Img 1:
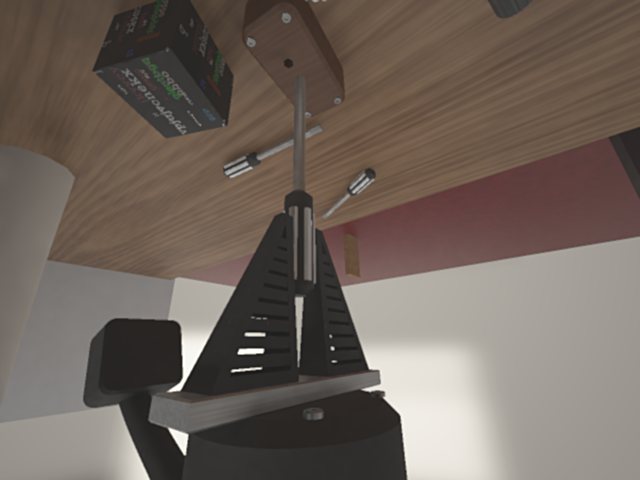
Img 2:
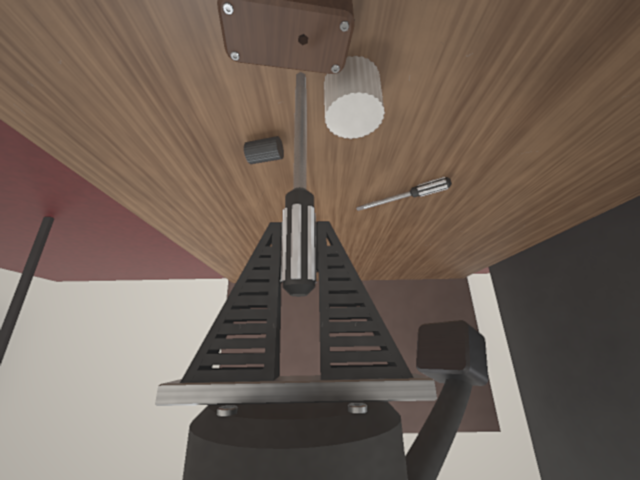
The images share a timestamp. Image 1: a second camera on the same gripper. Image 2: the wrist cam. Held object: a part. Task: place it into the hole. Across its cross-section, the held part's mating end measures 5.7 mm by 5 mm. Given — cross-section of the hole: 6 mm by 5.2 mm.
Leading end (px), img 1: [300, 79]
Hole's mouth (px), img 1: [288, 63]
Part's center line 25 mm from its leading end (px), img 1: [299, 115]
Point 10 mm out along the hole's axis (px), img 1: [288, 76]
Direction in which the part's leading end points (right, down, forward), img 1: [-0.02, -0.93, 0.36]
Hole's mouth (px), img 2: [303, 39]
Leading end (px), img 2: [300, 76]
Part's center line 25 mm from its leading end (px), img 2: [300, 112]
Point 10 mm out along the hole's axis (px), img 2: [303, 52]
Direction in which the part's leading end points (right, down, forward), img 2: [-0.02, -0.93, 0.36]
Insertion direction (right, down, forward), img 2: [-0.02, -0.93, 0.36]
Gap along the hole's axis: 16.8 mm
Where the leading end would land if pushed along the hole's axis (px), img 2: [301, 54]
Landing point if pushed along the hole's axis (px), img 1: [300, 57]
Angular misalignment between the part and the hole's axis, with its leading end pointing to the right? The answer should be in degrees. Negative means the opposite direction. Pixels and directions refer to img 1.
0
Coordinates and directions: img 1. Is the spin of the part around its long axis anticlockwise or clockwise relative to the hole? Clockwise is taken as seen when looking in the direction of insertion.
Anticlockwise
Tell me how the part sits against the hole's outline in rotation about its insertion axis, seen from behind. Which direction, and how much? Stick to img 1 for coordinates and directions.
Counterclockwise, 9 degrees
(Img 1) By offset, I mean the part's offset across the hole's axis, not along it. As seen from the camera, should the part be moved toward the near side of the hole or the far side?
far
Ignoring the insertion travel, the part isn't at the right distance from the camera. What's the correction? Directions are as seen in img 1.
Move it farther from the camera.
